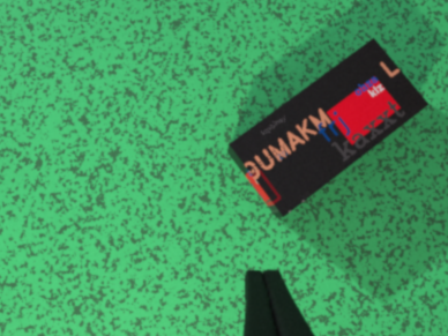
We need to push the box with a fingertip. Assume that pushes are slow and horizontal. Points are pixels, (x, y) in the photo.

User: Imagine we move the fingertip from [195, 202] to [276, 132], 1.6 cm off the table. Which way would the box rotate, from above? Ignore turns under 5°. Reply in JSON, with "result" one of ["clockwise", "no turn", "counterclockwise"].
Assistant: {"result": "clockwise"}
